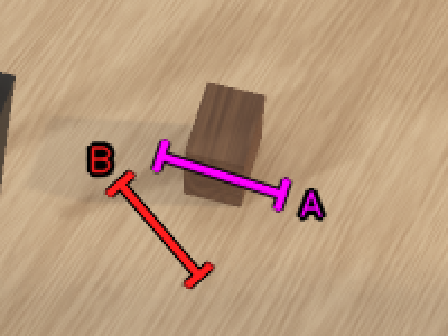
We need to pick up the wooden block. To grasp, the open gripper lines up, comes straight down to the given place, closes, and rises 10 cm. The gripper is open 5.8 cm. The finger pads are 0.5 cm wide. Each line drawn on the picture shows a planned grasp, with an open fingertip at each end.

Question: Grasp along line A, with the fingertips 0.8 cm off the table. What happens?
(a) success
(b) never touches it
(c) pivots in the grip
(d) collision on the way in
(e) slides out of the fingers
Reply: a
